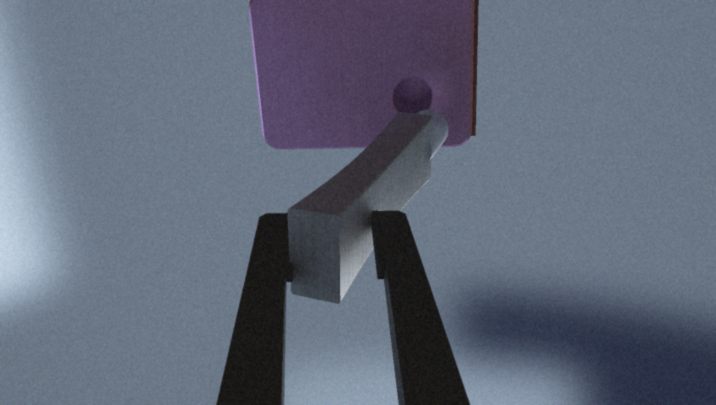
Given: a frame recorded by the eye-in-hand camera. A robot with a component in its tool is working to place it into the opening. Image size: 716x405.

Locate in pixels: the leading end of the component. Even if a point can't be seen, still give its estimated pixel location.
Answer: (429, 128)

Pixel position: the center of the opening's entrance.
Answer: (412, 98)

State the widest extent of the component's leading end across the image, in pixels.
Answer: 38

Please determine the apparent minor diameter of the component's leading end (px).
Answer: 35

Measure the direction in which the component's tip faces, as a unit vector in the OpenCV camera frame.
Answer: [0.35, -0.38, 0.86]

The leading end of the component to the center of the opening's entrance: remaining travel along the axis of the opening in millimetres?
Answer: Can't tell exactly when looking along the axis: roughly 16 to 40 mm. A look from the side would settle it.

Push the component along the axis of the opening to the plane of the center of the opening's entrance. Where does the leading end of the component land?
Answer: (429, 109)

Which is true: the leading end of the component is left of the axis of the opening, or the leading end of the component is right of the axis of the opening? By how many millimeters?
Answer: 6 mm right

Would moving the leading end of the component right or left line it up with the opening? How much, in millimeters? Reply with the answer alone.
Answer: 6 mm left

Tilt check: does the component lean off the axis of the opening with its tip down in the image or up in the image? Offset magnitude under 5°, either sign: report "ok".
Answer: ok

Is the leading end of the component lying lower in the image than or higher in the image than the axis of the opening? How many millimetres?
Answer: 4 mm lower

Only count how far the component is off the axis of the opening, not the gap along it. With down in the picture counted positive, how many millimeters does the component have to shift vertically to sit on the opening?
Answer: -4 mm

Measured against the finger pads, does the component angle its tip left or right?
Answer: Right

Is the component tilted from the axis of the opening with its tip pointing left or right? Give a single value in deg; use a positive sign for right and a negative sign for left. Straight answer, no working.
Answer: 15

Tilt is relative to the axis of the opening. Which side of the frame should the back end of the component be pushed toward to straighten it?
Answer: Right
